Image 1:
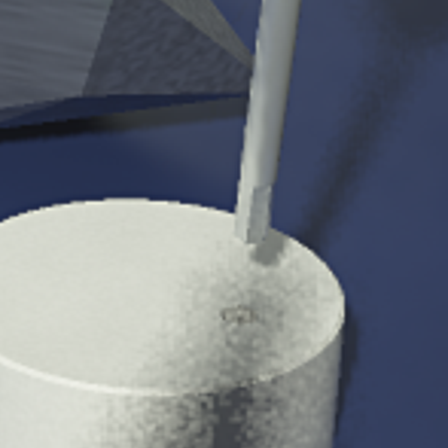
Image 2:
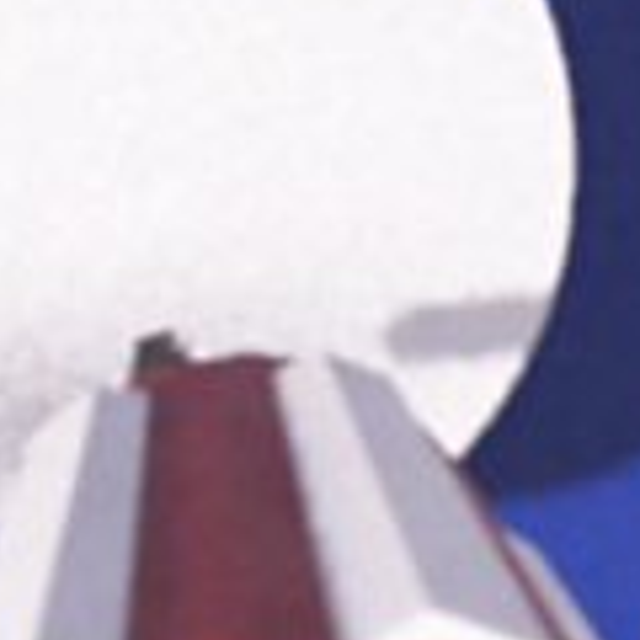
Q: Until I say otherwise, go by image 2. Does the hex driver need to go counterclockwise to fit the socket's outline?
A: Yes
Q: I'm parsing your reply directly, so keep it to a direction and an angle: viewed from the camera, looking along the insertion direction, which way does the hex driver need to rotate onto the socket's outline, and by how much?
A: counterclockwise 18°
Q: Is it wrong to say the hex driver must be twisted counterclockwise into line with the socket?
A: No
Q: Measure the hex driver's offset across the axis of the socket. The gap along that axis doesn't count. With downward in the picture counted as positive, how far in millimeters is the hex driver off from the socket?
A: +0.8 mm
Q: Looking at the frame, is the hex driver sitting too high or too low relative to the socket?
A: Too low
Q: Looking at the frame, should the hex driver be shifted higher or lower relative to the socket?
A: Higher
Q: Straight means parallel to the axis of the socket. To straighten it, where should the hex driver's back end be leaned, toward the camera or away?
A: It should be leaned away from the camera.
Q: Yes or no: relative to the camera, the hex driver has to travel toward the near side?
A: No
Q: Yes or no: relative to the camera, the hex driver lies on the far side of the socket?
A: No
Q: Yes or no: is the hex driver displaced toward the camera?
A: Yes
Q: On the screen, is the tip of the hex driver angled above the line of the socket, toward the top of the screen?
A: Yes
